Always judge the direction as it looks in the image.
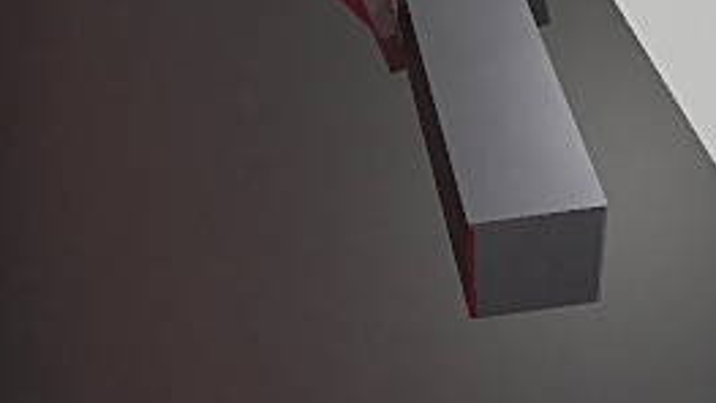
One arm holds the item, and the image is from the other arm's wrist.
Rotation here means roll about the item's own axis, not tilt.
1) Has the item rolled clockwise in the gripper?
Yes
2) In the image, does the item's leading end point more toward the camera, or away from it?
Toward
